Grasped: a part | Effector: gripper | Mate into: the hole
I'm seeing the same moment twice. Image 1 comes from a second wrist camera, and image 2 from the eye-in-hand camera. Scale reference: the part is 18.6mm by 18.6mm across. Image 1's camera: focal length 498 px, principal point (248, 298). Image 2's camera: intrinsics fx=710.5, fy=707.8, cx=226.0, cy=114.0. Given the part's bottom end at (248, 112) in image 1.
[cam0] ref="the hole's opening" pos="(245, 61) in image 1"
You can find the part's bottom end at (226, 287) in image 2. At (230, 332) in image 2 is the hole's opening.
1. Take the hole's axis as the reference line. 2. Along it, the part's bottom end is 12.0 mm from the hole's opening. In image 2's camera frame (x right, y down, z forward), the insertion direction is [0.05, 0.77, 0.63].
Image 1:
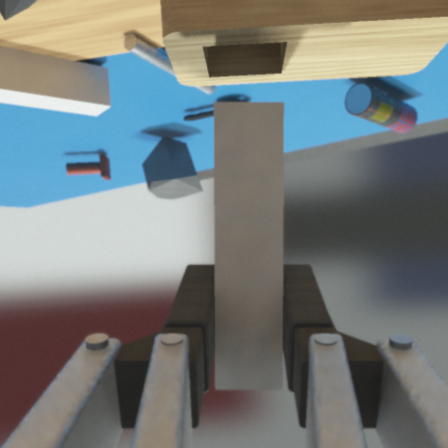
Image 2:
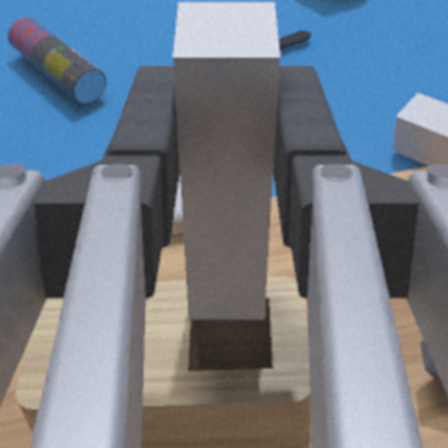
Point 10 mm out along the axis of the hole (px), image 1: (247, 98)
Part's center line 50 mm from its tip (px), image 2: (226, 140)
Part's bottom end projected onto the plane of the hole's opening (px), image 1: (246, 68)
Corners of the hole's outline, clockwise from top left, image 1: (202, 46), (287, 41), (281, 73), (209, 77)
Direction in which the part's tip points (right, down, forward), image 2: [0.00, 0.77, 0.63]
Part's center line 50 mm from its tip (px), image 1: (248, 288)

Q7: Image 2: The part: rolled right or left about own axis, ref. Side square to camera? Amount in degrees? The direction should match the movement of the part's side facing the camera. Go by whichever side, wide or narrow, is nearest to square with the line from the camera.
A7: 0°
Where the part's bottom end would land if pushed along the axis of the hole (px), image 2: (228, 315)

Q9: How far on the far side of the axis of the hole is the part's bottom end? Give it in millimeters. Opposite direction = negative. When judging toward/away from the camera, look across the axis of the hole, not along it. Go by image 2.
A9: 5

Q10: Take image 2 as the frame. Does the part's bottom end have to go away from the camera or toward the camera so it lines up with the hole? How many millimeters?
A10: Toward, 5 mm
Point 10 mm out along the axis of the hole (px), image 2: (228, 309)

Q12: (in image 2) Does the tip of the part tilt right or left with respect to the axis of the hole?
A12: Left

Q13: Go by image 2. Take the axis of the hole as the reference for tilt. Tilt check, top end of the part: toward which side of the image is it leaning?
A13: Right

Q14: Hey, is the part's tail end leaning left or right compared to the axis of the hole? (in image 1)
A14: Left

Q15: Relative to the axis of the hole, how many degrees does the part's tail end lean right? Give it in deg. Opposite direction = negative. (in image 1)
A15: -3

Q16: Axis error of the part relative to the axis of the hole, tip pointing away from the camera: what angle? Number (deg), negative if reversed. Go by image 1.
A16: 0
